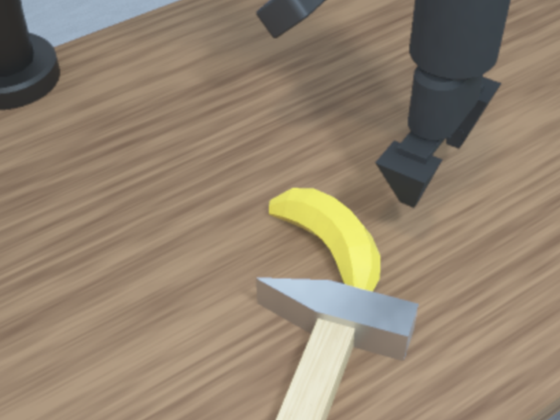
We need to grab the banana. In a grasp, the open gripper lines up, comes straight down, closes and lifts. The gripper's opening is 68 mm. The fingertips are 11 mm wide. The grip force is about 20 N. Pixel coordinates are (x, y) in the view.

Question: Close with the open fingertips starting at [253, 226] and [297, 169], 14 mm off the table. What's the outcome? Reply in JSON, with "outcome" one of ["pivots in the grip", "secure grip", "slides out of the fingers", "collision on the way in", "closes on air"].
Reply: {"outcome": "slides out of the fingers"}
